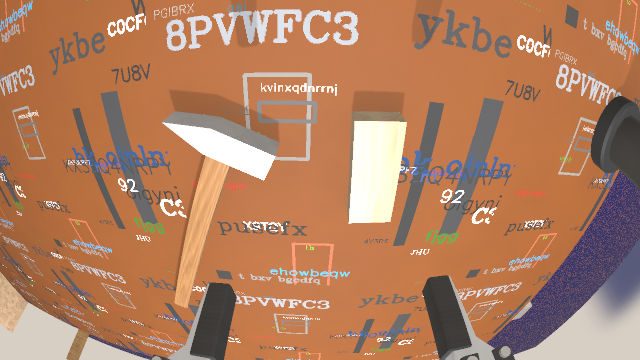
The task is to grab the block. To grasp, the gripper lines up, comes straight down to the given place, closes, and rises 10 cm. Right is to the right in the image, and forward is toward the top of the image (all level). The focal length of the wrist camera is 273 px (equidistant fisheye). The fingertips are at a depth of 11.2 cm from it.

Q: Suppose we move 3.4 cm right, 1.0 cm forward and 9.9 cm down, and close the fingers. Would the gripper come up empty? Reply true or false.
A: false

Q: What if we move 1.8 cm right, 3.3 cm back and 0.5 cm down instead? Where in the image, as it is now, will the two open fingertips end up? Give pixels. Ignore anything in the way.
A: (282, 317) and (435, 307)
